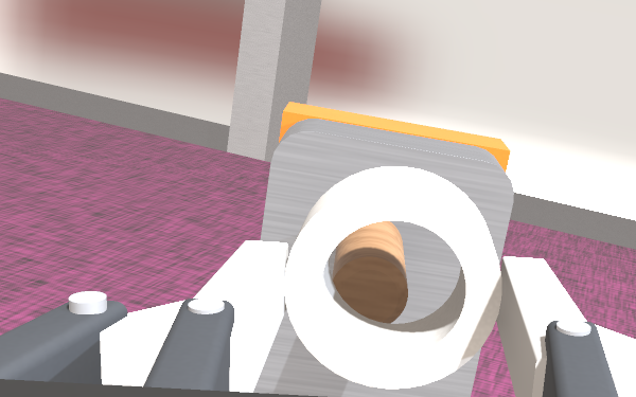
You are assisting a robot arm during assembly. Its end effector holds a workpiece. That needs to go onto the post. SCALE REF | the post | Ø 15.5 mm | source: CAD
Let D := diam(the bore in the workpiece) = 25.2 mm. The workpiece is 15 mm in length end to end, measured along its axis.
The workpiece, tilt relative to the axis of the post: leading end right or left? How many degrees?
3° right
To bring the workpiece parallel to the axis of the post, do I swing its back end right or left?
right
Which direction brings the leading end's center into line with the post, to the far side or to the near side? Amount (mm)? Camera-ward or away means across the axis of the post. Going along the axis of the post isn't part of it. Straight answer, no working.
7.9 mm to the far side
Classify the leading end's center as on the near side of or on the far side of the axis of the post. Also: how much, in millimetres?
7.9 mm to the near side
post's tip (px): (369, 297)
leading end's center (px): (395, 262)
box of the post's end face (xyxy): [340, 269, 398, 324]
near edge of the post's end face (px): (368, 269)
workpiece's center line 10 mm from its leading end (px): (394, 280)
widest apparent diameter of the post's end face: 58 px
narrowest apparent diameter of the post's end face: 54 px
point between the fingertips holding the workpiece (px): (394, 283)
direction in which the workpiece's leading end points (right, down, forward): [-0.03, -0.29, 0.96]
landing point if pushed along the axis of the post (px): (395, 258)
